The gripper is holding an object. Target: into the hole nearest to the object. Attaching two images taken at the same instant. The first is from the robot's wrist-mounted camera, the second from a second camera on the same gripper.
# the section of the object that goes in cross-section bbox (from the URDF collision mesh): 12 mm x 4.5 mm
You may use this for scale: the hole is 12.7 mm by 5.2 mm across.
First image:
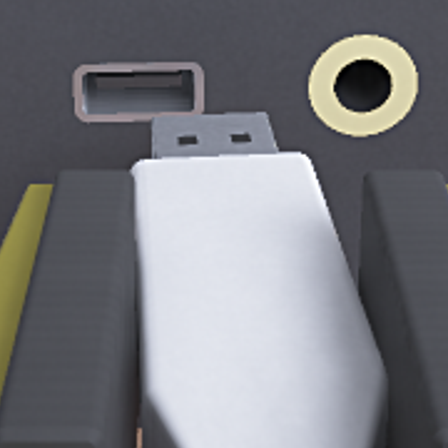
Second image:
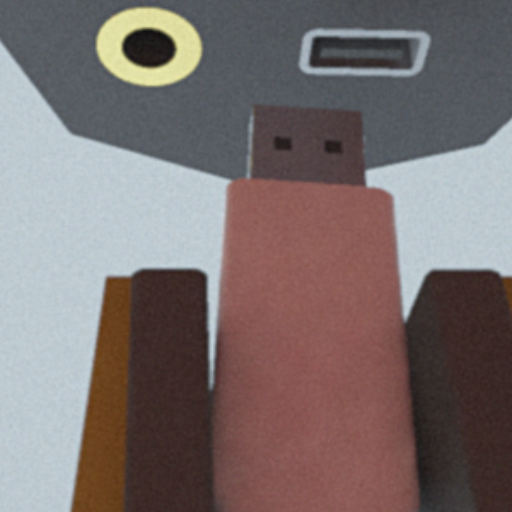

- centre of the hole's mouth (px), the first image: (139, 92)
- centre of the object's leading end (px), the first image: (208, 133)
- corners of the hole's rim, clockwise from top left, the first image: (81, 72), (194, 69), (195, 111), (83, 114)
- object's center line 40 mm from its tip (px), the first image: (261, 399)
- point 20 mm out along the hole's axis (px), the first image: (136, 182)
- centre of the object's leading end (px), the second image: (305, 119)
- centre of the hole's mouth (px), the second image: (363, 52)
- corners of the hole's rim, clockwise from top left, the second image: (312, 35), (422, 37), (412, 69), (307, 67)
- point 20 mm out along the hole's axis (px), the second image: (381, 185)
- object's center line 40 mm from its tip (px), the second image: (307, 473)
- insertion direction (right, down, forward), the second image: [0.04, -0.79, 0.61]
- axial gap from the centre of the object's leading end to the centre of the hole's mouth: 11 mm
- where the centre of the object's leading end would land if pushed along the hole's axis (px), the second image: (300, 52)
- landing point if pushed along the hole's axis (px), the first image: (204, 88)

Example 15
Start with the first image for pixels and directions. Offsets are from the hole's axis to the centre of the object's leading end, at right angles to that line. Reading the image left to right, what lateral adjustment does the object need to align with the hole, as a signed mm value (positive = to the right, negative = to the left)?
-7 mm

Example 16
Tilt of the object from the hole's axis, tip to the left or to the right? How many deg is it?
left, 3 degrees

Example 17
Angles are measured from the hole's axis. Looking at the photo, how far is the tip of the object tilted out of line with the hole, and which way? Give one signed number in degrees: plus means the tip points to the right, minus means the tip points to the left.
-3°
